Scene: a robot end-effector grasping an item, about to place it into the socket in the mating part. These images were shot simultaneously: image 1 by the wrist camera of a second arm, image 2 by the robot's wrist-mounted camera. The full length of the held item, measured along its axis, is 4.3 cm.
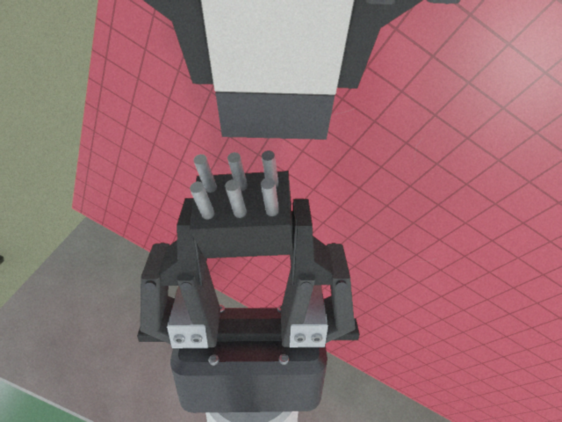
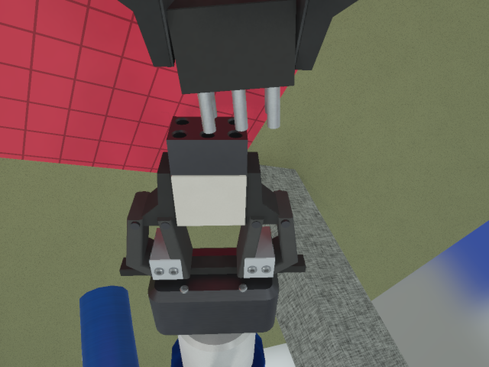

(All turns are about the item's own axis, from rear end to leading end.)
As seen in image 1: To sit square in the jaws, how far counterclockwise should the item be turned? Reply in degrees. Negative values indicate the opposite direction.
0
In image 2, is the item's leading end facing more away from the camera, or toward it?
Away
